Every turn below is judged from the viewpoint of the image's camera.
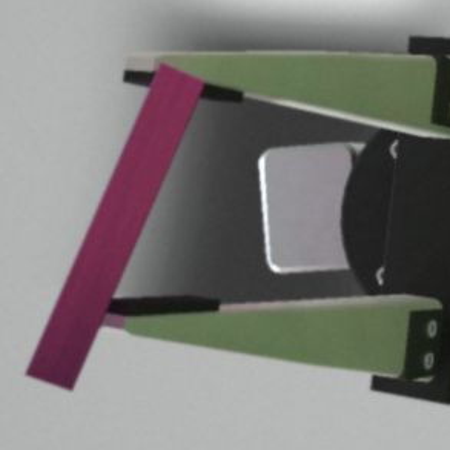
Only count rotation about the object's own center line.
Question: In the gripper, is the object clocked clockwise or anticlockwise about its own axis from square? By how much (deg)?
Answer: 16.4° clockwise
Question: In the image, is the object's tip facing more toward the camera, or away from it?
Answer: Toward
